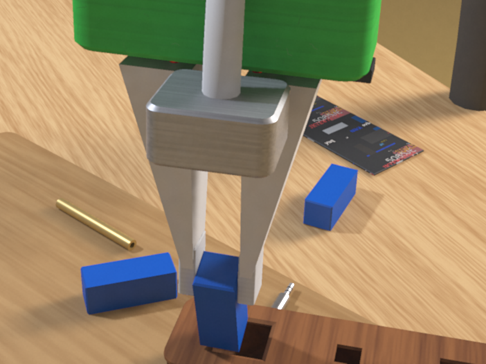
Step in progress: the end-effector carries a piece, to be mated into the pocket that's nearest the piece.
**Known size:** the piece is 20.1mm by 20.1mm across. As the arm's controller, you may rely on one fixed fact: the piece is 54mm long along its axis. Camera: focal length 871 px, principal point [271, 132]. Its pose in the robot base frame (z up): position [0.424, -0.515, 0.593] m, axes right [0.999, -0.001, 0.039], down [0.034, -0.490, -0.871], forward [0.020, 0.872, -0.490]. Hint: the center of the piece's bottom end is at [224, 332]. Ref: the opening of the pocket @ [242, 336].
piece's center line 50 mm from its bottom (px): [219, 274]
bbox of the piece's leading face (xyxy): [202, 314, 245, 351]
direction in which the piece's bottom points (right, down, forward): [0.01, 0.71, 0.71]
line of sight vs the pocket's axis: 47.4°
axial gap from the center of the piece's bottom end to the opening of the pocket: 0.41 cm
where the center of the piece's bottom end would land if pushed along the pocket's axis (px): [224, 338]
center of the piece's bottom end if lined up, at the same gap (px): [242, 330]
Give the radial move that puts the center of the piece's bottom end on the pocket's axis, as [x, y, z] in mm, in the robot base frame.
[9.4, 1.9, 0.0]
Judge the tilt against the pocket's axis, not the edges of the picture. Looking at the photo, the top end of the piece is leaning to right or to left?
left
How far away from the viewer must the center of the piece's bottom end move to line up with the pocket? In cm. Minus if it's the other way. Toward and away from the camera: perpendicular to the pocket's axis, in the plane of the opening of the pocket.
+0.17
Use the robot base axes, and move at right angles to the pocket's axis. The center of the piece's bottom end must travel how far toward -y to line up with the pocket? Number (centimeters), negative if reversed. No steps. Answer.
-0.19
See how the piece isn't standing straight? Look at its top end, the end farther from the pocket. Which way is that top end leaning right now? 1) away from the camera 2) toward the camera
2
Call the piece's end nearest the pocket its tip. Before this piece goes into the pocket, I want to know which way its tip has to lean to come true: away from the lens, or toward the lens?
Toward the lens
